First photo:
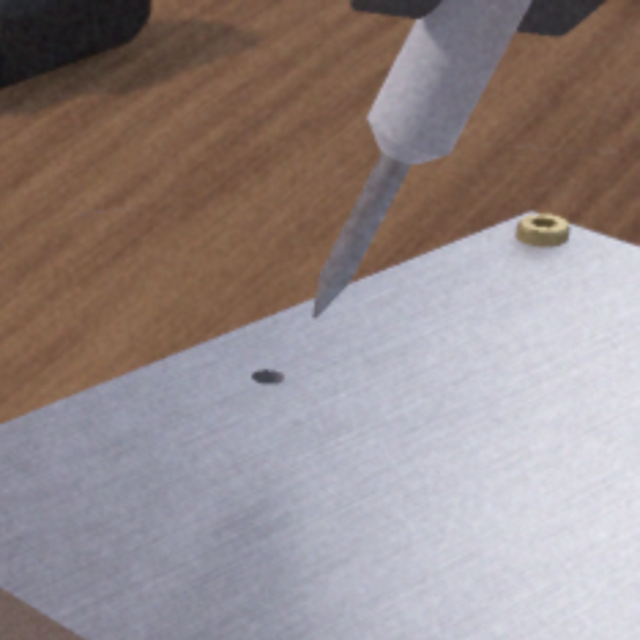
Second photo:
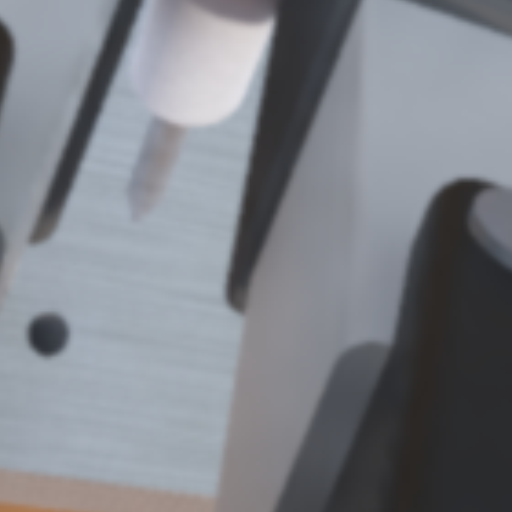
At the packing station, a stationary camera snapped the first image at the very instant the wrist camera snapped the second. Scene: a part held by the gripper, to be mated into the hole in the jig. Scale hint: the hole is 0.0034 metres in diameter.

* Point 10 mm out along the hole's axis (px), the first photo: [277, 285]
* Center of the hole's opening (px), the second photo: [48, 334]
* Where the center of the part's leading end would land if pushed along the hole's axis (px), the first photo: [303, 406]
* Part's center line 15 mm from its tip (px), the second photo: [175, 111]
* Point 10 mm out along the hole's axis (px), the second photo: [96, 306]
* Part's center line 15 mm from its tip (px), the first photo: [386, 178]
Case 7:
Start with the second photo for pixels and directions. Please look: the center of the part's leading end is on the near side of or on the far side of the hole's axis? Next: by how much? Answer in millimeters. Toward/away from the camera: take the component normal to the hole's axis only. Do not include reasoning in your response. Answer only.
6 mm to the far side
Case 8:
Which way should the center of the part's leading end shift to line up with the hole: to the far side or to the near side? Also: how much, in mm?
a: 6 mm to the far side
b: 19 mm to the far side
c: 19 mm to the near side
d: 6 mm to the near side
d
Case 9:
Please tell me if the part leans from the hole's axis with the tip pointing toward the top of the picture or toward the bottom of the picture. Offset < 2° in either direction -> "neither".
Down
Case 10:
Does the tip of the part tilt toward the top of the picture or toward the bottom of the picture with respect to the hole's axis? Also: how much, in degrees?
19° down
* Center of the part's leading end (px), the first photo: [314, 317]
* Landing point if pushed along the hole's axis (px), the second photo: [88, 251]
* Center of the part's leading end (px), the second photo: [135, 221]
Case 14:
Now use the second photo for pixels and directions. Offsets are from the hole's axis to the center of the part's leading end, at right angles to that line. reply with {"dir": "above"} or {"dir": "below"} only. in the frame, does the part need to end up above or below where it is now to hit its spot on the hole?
{"dir": "below"}
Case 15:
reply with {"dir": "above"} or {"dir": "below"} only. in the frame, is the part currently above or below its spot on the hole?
{"dir": "above"}
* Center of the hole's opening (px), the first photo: [268, 377]
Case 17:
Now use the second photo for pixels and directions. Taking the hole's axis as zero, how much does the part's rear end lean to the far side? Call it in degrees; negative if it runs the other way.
-1
